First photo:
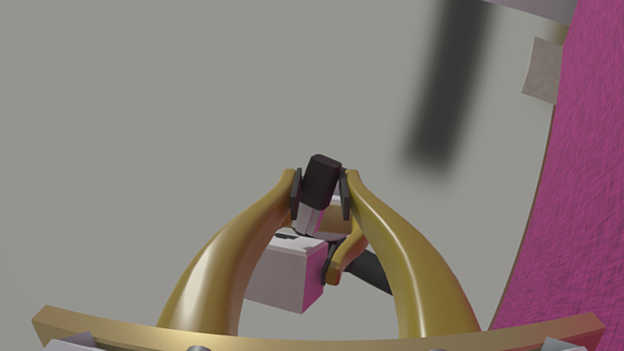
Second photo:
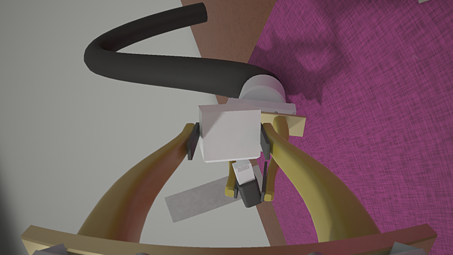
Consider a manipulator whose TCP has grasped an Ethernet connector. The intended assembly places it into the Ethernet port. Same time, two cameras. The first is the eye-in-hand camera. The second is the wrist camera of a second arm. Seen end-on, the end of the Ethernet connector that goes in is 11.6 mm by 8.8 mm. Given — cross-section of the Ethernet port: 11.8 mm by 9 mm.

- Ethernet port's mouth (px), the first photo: (285, 236)
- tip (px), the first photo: (304, 228)
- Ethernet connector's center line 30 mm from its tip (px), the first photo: (322, 174)
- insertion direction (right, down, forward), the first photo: [-0.09, 0.99, 0.06]
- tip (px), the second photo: (241, 163)
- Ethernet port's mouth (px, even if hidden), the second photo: (223, 158)
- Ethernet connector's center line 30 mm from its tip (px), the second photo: (250, 194)
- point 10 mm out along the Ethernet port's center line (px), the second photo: (223, 172)
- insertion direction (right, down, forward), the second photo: [-0.02, -0.97, -0.22]
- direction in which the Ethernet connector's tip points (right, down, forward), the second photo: [-0.26, -0.85, -0.45]
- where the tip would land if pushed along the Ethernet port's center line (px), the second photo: (241, 152)
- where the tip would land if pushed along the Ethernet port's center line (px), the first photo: (303, 243)

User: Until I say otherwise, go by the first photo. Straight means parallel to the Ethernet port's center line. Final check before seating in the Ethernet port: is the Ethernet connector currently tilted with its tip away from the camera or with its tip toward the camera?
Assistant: It is tilted with its tip 17° away from the camera.

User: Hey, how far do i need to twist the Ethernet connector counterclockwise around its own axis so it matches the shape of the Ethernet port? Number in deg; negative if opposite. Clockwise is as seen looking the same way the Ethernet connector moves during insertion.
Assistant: 1

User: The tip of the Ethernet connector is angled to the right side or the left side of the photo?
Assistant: It is angled to the left side.

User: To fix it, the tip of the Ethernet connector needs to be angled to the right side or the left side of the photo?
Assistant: It needs to be angled to the right side.

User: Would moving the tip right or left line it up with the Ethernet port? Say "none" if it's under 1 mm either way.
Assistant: left

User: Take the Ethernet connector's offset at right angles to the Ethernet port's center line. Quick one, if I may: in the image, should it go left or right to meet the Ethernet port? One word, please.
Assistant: left

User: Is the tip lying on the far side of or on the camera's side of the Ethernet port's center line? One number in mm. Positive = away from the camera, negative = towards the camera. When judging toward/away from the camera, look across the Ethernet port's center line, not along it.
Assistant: -12

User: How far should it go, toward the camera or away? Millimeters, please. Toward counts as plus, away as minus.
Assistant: -12 mm
